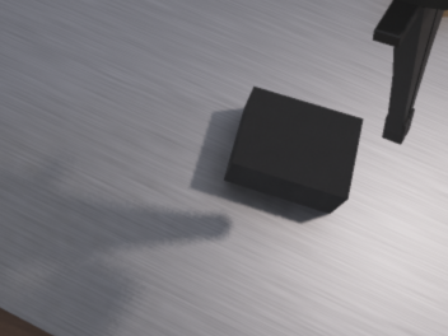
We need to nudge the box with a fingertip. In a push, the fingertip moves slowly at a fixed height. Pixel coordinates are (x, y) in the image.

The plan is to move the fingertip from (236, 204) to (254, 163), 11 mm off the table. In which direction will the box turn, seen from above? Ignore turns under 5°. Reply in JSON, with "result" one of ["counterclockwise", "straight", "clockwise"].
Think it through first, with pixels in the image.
In the image, it goes mostly up.
The center of mass is at (292, 150). Projected to the push's height, it's at (289, 153).
The push's line passes left of the center of mass.
Pushing up, left of the center of mass, turns it clockwise.
Answer: {"result": "clockwise"}
